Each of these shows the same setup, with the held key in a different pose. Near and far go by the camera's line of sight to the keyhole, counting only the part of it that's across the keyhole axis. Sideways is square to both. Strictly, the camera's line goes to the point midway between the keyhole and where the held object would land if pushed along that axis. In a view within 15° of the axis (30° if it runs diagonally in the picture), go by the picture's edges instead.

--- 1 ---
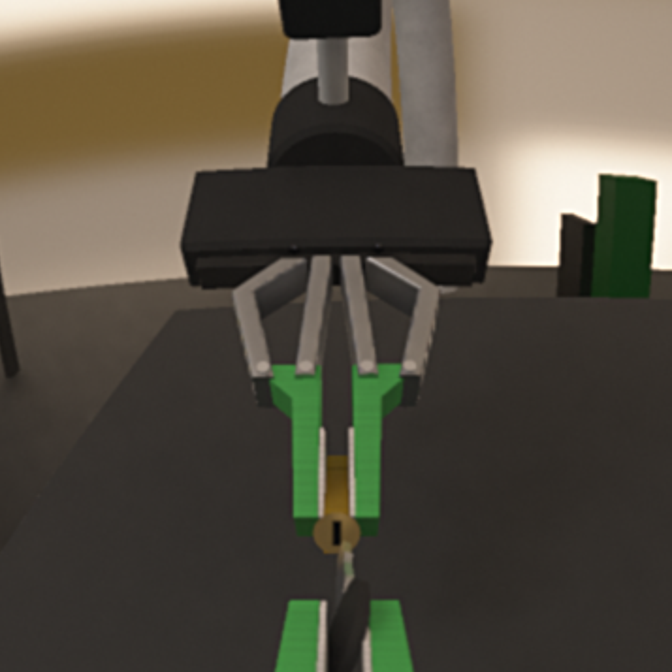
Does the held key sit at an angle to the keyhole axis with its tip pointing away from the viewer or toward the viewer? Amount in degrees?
0°
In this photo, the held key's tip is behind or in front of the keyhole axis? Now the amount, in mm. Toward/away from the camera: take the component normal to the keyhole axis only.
behind, 0.4 mm
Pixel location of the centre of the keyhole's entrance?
(336, 533)
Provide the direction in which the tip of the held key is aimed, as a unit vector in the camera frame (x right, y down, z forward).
[0.03, -0.36, 0.93]

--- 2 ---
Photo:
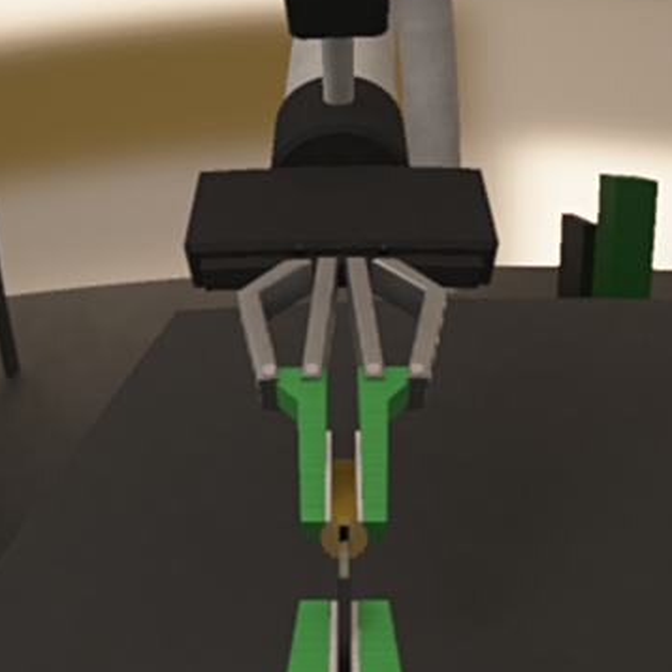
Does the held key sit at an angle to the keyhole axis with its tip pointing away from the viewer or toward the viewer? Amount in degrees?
0°
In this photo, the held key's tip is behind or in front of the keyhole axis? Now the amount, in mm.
0.0 mm
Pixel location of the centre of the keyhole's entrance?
(344, 538)
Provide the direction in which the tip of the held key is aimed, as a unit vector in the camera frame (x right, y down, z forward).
[0.03, -0.36, 0.93]

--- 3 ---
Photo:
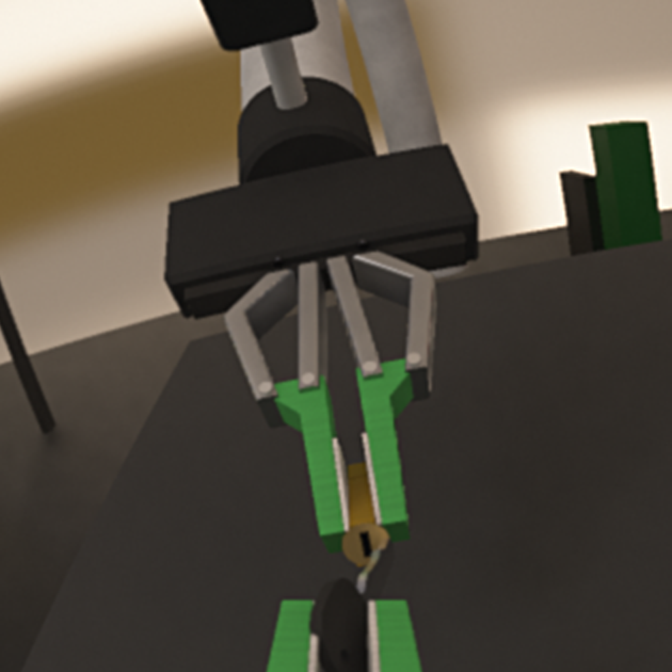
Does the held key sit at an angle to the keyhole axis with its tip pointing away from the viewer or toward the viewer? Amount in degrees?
toward, 1°
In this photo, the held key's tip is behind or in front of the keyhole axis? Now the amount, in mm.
in front, 0.6 mm
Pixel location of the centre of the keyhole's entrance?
(366, 544)
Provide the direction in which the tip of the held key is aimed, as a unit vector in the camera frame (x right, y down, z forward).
[0.29, -0.40, 0.87]

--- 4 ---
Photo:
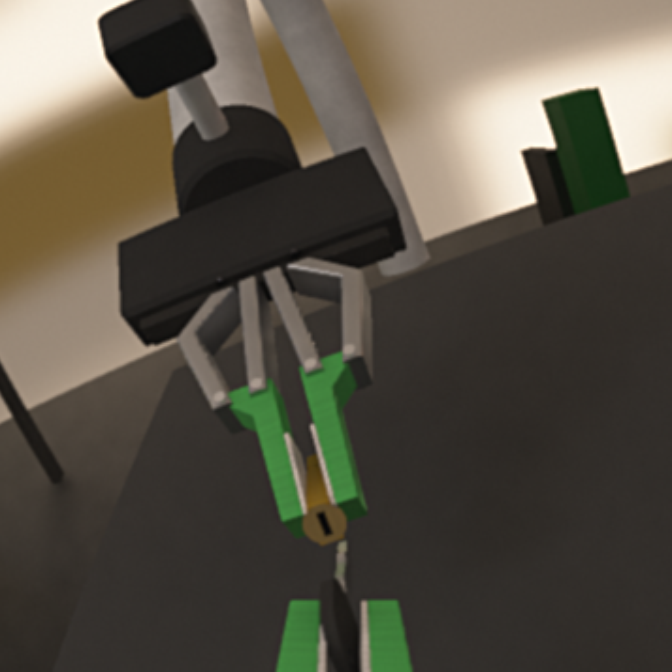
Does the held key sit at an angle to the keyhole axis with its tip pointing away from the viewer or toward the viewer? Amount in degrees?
toward, 1°
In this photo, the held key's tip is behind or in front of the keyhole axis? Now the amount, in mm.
in front, 1.6 mm
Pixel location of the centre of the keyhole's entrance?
(324, 523)
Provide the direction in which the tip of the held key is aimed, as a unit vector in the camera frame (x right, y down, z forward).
[0.03, -0.36, 0.93]

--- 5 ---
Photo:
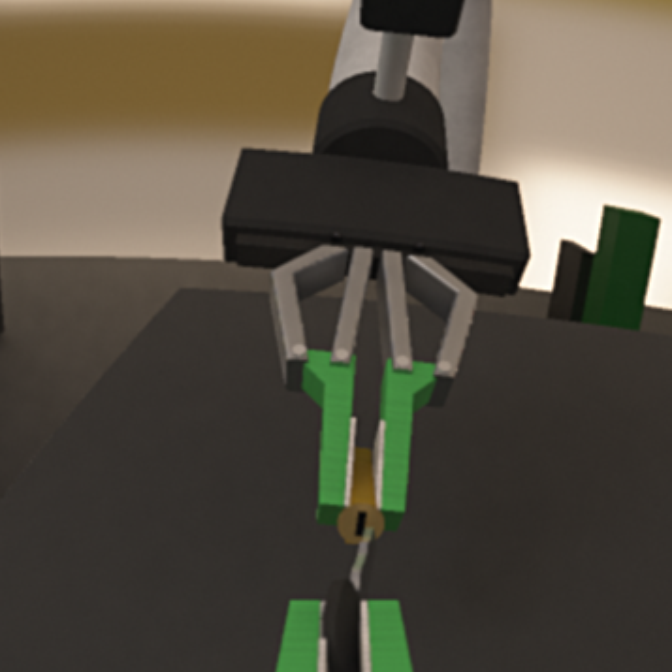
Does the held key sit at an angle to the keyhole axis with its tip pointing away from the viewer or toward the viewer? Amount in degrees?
toward, 7°
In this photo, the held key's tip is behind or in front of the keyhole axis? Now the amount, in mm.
in front, 1.6 mm
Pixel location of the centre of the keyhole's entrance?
(360, 524)
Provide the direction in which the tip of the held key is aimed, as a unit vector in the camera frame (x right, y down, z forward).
[0.18, -0.47, 0.86]

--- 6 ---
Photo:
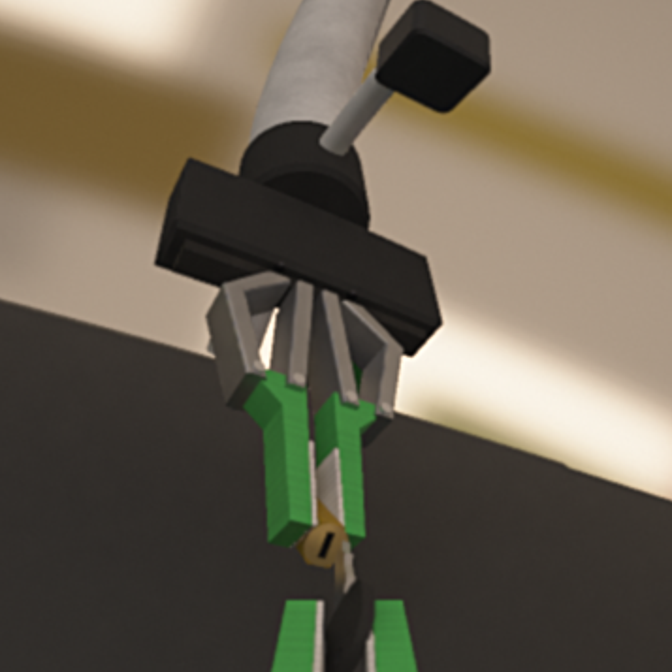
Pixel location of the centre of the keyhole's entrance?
(326, 545)
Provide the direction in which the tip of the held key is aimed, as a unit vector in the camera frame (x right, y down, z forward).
[0.03, -0.36, 0.93]

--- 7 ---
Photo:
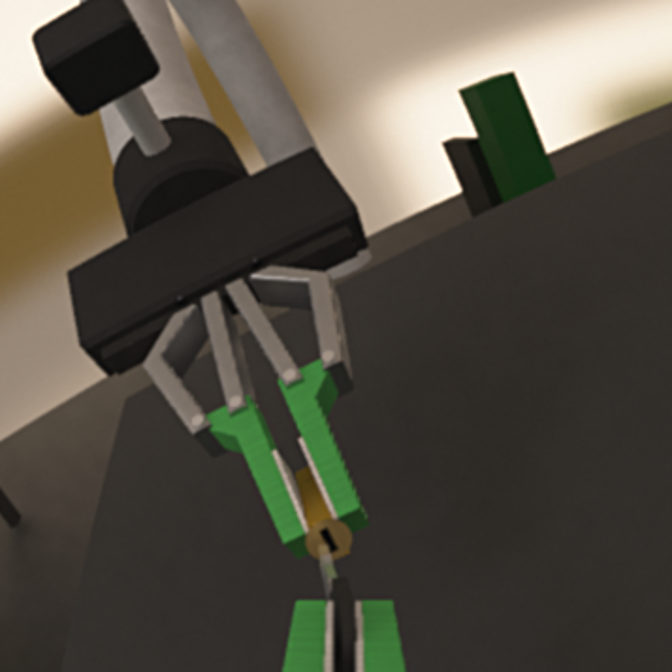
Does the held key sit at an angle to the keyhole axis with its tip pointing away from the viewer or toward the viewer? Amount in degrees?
0°
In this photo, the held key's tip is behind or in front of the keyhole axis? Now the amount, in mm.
in front, 1.2 mm
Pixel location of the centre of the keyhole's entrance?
(328, 540)
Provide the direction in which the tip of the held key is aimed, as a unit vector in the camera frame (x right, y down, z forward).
[-0.10, -0.34, 0.94]

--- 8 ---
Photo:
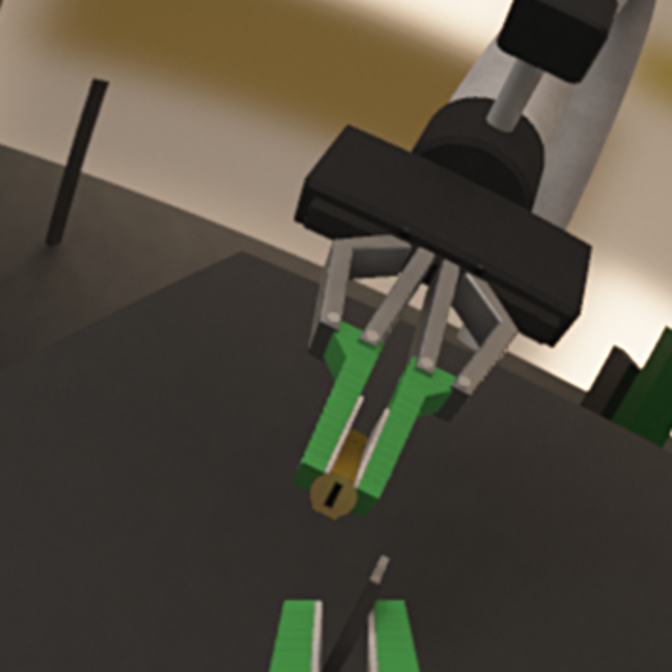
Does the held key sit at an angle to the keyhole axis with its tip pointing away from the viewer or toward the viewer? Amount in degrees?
away, 2°
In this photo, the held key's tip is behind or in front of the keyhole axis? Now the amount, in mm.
behind, 13.6 mm
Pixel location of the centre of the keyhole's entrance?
(333, 495)
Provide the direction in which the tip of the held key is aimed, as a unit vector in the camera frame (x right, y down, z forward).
[0.26, -0.25, 0.93]
